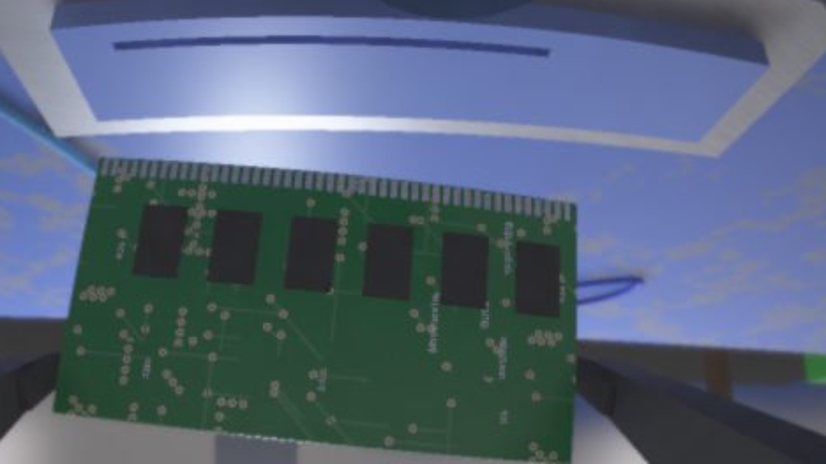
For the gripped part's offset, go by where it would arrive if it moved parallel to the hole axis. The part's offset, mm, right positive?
1.1 mm
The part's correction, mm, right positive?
-1.1 mm
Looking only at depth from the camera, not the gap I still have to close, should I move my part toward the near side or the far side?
Toward the far side.
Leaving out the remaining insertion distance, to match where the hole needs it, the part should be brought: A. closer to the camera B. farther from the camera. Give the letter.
B
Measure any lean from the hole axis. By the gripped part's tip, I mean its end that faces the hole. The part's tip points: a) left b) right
b
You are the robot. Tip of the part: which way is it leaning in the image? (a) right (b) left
a
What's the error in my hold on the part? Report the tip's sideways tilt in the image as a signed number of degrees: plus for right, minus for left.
5°
